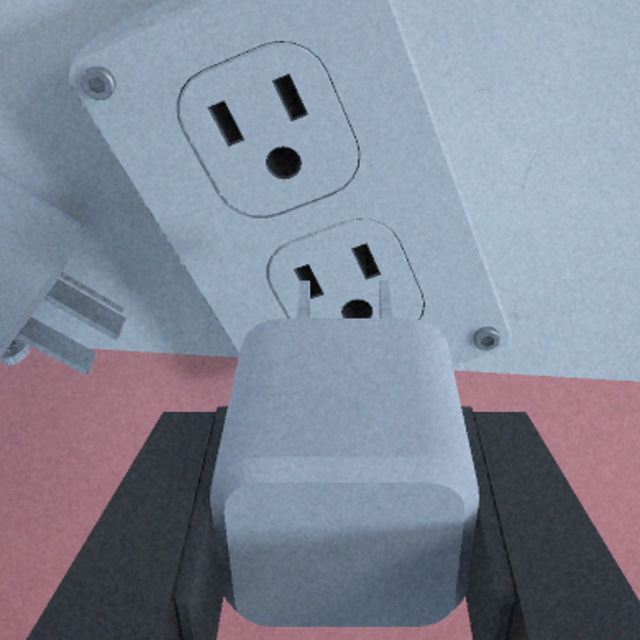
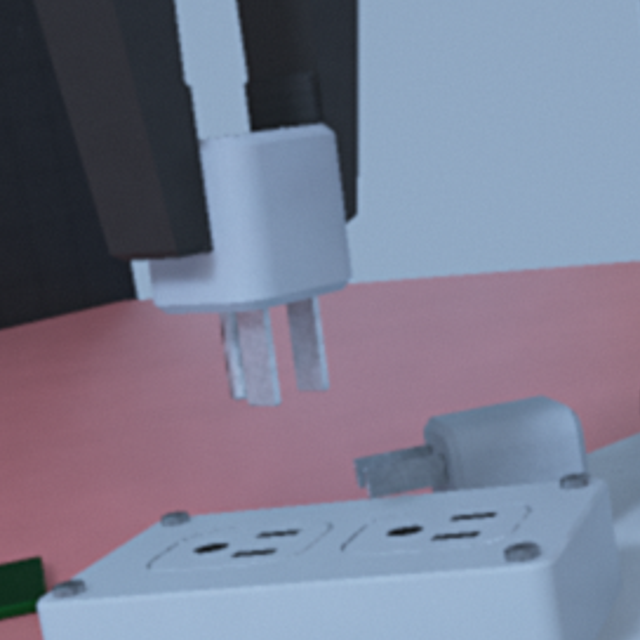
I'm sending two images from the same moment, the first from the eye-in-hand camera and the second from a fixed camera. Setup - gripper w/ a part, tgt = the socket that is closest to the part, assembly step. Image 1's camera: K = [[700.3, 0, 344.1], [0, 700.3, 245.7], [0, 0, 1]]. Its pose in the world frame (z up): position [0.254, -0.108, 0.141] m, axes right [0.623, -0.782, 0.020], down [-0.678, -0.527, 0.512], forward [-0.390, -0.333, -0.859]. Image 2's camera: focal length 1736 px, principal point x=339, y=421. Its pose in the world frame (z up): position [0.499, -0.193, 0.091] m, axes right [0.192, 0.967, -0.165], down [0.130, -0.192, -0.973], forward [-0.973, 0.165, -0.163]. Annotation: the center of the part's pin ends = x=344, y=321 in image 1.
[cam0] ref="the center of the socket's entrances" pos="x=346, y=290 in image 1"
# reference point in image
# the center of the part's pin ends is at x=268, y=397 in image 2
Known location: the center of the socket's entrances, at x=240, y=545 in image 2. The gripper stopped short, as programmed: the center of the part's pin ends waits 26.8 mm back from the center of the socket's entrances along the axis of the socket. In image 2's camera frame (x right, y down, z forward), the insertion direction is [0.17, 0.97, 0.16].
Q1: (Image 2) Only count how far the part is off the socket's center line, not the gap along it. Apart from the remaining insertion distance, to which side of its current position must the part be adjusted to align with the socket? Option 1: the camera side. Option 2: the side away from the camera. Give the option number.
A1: 2
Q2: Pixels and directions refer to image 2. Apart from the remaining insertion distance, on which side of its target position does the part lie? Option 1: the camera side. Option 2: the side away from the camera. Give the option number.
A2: 1
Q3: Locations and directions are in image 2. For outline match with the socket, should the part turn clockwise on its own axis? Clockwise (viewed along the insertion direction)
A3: no
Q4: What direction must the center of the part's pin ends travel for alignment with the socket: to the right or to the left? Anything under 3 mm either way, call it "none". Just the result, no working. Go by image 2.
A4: left
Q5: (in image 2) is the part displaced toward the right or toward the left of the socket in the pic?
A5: toward the right
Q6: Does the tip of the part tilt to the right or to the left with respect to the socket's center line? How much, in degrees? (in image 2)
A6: left, 2°
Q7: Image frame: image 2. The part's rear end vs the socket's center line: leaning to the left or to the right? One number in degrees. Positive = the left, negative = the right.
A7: -2
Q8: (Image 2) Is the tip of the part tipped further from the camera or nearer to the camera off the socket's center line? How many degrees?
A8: further, 1°
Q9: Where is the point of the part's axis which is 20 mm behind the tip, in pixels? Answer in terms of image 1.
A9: x=344, y=402
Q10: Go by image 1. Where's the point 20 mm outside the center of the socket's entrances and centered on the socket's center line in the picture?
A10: x=349, y=352
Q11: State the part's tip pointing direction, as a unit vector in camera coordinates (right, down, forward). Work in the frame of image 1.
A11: [0.00, -0.48, 0.88]
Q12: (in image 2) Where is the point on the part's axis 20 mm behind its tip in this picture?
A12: x=252, y=284
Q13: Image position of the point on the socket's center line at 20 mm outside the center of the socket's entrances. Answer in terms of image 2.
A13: x=221, y=438
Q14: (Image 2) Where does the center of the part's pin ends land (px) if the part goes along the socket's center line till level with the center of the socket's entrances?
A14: x=294, y=545
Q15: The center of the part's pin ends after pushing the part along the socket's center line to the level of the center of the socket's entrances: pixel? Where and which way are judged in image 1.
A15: x=341, y=240
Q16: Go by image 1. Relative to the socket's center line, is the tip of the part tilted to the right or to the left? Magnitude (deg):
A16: right, 1°
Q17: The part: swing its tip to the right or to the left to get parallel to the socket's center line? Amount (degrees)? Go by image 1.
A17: left, 1°
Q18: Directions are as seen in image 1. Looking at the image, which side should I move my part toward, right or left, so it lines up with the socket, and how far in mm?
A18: Right, 0.6 mm
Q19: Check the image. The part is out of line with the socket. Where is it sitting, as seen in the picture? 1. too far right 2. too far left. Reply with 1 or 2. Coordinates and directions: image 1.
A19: 2
